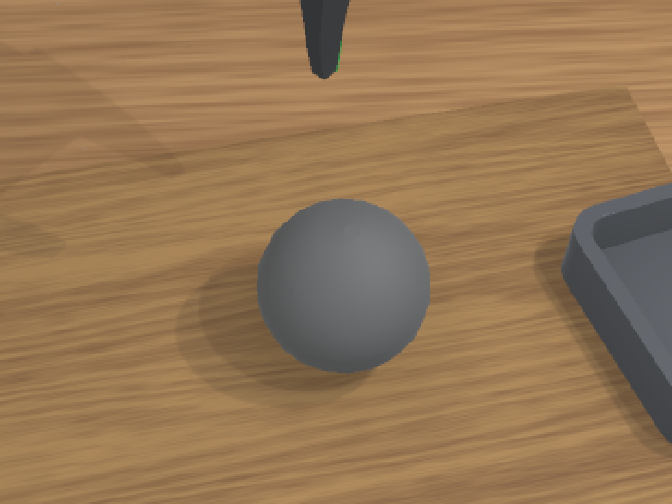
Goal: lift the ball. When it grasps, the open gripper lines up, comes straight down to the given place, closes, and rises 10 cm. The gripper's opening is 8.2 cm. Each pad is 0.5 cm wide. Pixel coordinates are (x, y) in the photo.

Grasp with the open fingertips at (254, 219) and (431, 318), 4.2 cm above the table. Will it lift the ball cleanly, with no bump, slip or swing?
Yes.
